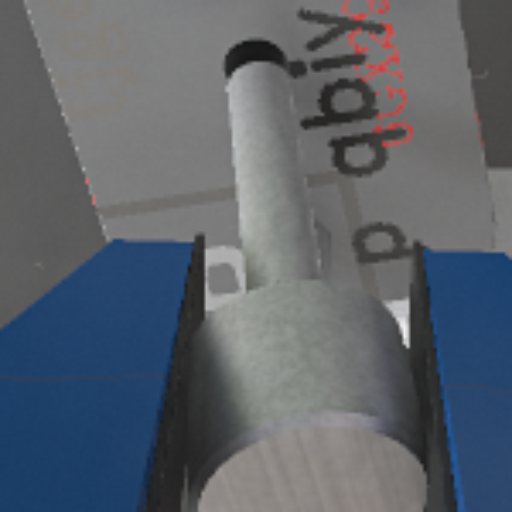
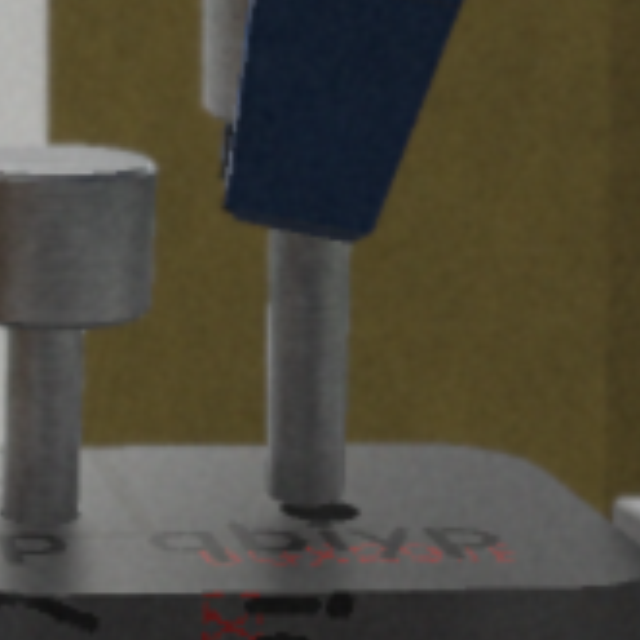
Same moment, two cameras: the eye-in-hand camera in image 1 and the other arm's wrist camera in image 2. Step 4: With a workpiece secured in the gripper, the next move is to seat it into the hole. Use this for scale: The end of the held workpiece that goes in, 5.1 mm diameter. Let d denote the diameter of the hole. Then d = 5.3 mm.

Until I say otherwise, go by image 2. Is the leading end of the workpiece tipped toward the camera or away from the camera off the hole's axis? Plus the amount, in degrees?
7° away
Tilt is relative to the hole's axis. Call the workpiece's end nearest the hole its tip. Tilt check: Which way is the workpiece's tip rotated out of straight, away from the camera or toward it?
The tip is rotated 7° away from the camera.
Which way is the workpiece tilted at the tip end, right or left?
Right
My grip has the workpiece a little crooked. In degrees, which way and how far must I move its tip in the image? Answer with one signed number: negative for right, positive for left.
2°
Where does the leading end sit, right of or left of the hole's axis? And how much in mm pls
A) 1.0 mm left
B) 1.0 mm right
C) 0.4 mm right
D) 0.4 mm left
A
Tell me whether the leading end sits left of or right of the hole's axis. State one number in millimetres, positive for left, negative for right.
1.0
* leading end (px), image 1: (259, 86)
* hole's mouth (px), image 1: (256, 66)
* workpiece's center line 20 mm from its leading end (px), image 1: (283, 276)
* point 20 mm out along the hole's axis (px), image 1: (246, 241)
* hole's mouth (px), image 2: (319, 510)
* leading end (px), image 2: (305, 491)
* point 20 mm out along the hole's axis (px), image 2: (337, 215)
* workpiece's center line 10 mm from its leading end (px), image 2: (307, 350)
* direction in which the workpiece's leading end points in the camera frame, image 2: [0.06, 0.93, 0.36]
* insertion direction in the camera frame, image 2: [0.00, 0.97, 0.26]
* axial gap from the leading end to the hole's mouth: 1.4 mm
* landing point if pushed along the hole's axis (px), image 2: (303, 510)
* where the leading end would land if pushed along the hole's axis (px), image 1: (259, 77)
